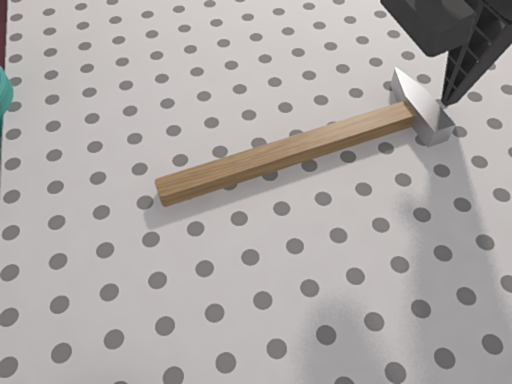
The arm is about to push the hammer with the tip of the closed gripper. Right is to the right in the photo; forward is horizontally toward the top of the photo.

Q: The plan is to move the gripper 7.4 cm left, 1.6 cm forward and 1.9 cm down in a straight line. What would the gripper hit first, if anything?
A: The hammer
